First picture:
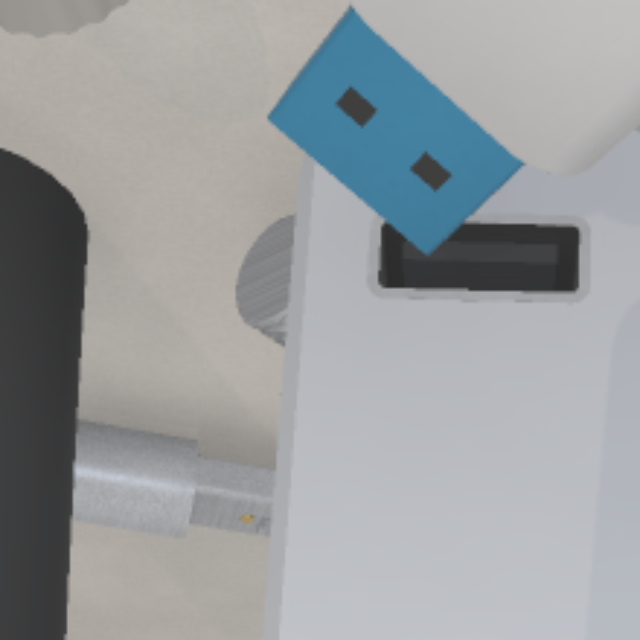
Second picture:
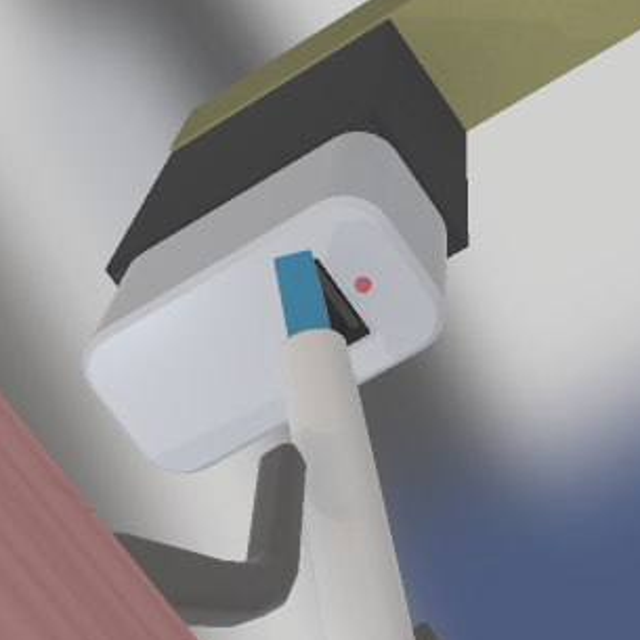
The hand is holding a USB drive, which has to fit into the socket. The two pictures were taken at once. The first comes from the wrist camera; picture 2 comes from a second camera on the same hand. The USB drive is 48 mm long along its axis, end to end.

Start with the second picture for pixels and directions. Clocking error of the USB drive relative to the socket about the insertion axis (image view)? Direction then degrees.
CW 24 deg
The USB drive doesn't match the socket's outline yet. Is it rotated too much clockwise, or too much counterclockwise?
It's rotated too much clockwise.
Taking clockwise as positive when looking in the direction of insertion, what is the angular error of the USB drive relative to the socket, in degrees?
24°
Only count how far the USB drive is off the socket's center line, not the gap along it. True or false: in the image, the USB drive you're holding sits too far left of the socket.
True
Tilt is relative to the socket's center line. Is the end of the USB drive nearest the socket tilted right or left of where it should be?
left
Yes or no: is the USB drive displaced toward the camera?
Yes
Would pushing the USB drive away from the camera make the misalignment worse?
No
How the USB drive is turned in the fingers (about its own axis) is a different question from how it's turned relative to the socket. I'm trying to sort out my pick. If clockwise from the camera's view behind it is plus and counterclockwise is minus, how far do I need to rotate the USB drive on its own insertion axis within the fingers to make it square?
-25°
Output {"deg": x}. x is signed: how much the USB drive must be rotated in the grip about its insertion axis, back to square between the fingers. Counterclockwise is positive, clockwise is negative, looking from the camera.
{"deg": 25}
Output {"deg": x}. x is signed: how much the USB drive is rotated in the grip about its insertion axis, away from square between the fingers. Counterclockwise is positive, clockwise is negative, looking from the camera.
{"deg": -25}
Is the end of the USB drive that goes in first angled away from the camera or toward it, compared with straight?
toward
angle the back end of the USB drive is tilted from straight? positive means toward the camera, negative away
-24°
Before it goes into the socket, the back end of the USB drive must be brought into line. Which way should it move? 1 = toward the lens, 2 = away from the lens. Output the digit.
1
